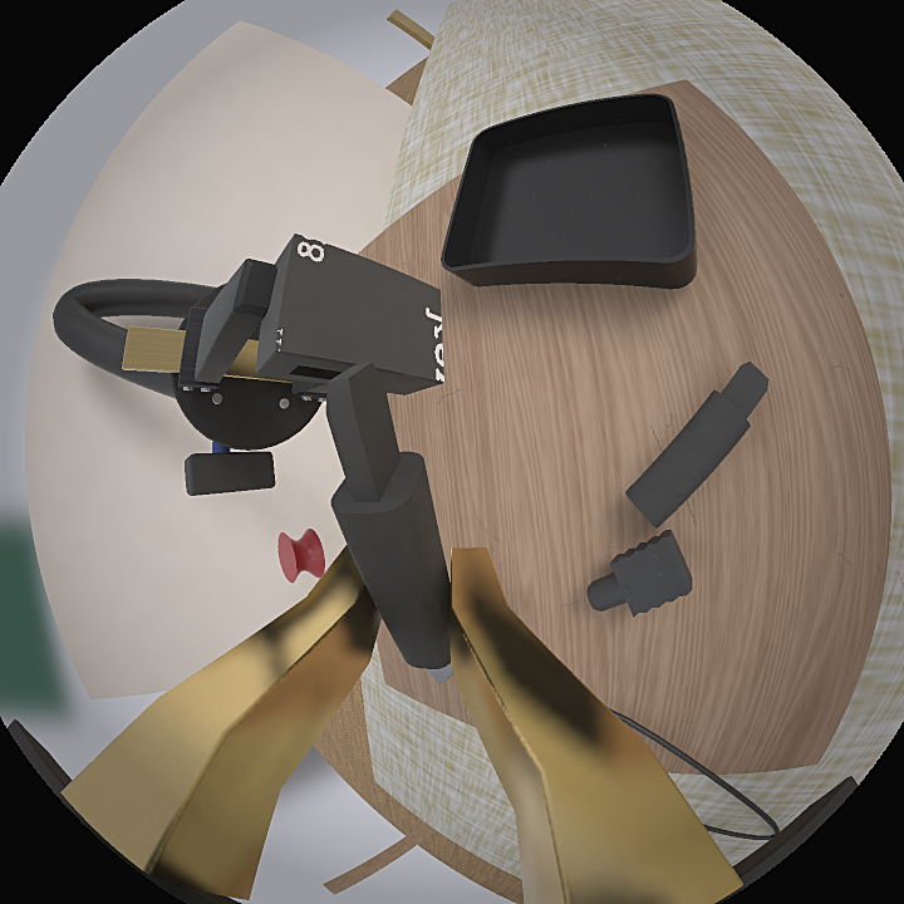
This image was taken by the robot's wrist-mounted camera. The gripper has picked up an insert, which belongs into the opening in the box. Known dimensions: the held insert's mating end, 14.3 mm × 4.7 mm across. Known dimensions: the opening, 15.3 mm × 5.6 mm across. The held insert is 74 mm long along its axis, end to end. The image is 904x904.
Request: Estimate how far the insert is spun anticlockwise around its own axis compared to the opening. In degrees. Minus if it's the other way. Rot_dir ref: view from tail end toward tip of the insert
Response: -34

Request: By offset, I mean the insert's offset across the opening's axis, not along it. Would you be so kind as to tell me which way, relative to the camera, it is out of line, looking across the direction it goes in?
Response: Toward the camera

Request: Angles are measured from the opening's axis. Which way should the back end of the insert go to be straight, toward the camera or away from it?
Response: Toward the camera, by 27°.

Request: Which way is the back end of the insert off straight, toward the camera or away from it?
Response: Away from the camera, by 27°.

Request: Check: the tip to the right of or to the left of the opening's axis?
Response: Right

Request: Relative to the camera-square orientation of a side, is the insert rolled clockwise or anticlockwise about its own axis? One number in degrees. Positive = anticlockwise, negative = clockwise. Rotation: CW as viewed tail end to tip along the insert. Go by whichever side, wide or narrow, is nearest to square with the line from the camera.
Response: 26

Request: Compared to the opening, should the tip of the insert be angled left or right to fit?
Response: Right.

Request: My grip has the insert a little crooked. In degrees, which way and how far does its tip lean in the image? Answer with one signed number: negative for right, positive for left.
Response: 15°

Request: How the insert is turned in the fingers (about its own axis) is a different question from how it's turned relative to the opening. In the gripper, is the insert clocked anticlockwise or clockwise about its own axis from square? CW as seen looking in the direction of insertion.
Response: Anticlockwise
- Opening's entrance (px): [330, 375]
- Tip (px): [351, 370]
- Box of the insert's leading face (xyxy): [328, 362, 372, 381]
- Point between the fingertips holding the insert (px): [416, 577]
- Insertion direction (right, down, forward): [-0.05, -1.00, 0.06]
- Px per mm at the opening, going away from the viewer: 1.5
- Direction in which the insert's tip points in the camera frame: [-0.13, -0.88, -0.45]
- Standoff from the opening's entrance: 2.8 mm
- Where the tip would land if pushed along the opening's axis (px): [352, 354]
